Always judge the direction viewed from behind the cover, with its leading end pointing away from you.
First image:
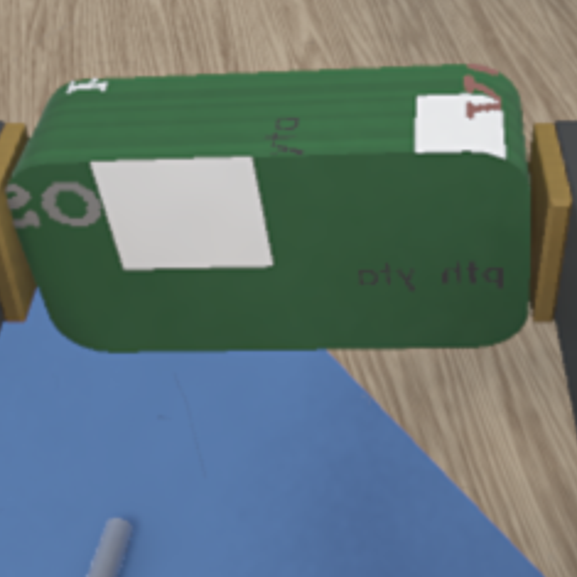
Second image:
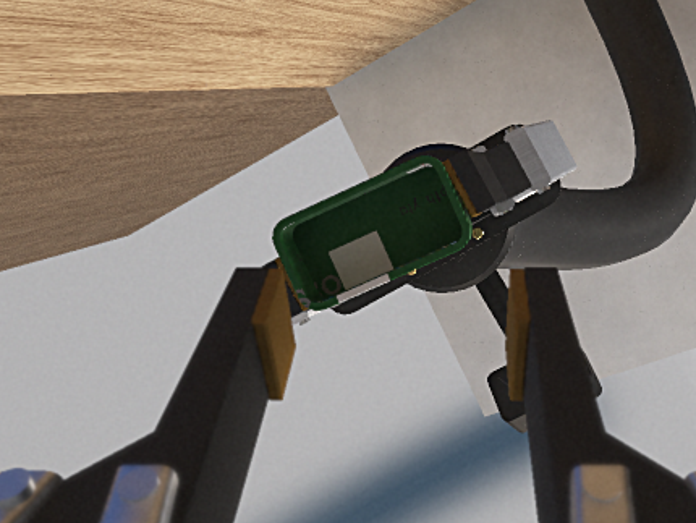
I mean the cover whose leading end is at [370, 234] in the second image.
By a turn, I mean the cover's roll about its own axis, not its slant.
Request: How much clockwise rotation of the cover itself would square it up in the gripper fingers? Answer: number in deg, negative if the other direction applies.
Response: 5
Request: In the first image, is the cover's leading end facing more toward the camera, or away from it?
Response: away
